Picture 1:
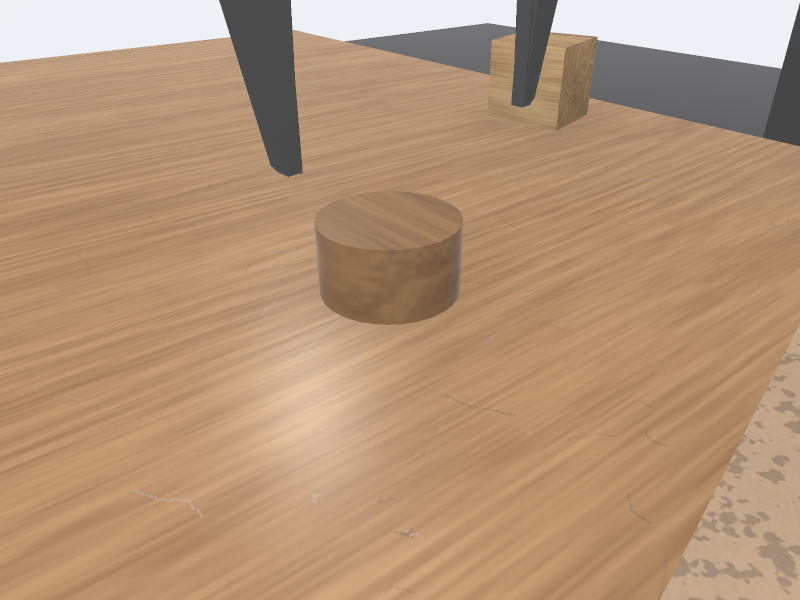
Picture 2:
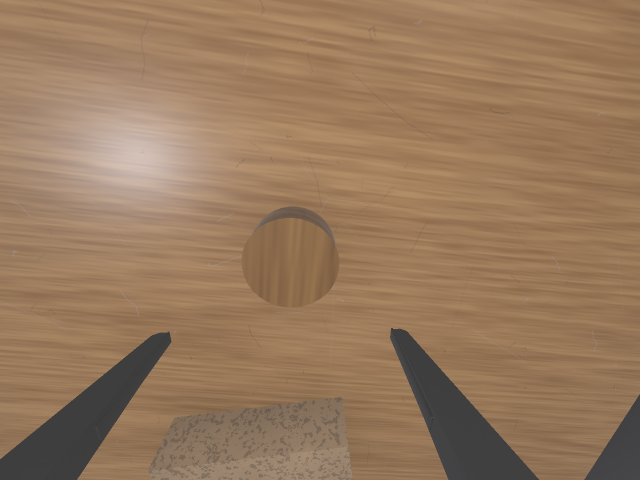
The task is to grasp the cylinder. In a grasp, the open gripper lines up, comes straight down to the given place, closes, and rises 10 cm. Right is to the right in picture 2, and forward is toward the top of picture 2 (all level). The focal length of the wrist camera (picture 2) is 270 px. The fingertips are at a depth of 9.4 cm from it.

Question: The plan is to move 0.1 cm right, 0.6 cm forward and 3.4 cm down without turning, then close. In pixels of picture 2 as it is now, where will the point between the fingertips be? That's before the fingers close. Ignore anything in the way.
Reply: [291, 274]

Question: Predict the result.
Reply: It's held firmly, and lifts cleanly.

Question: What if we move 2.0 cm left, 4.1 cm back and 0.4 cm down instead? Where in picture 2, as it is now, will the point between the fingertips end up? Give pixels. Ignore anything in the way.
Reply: [238, 413]

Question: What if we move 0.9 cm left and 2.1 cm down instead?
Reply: [265, 302]

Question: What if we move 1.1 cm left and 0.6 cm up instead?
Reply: [244, 348]

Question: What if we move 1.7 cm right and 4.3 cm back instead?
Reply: [330, 423]
